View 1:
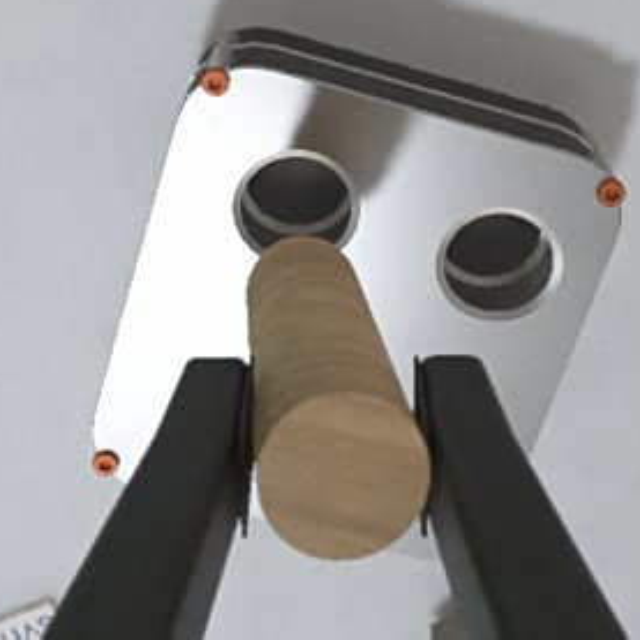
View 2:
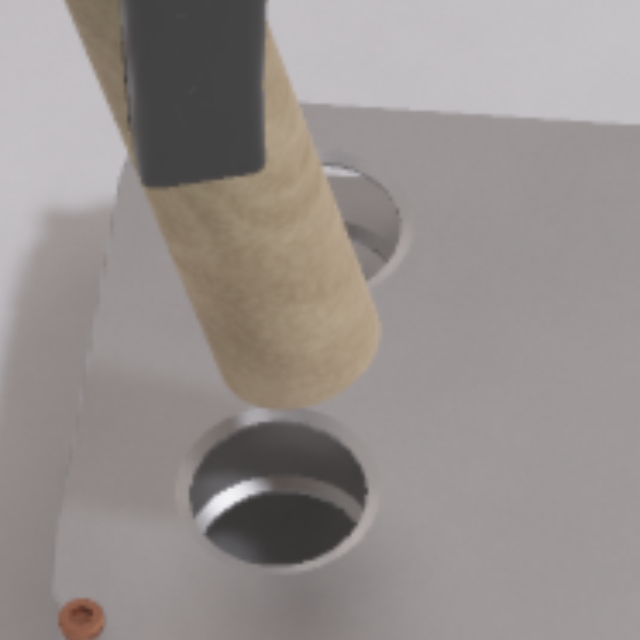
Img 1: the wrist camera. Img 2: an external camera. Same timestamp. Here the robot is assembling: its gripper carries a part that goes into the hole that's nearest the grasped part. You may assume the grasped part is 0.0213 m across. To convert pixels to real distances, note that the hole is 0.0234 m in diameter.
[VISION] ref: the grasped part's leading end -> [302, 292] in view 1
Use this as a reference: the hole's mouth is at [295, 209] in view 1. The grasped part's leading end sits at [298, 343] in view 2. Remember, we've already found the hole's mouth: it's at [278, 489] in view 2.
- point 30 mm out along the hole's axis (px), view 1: [290, 280]
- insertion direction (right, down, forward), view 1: [0.00, -0.27, 0.96]
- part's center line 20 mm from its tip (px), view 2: [257, 240]
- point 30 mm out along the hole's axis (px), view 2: [270, 348]
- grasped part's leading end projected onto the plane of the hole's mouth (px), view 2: [305, 472]
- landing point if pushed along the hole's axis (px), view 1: [305, 227]

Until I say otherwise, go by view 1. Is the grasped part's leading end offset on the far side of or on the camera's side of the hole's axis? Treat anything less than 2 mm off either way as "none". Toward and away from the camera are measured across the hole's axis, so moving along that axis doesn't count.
far side

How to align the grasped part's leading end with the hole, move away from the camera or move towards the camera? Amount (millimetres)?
4 mm towards

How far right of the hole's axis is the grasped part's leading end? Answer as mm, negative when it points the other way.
2

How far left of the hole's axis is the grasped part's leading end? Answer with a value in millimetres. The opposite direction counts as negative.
-2

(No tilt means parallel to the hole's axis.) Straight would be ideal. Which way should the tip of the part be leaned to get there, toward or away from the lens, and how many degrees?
Toward the lens, 12°

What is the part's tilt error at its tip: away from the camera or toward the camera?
The tip is off by 12° away from the camera.

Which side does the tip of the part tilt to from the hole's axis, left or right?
left

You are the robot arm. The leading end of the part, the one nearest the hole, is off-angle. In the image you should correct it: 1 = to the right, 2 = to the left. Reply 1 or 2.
1

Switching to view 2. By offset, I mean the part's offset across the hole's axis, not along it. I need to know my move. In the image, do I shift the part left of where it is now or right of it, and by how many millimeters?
Left of it, 4 mm
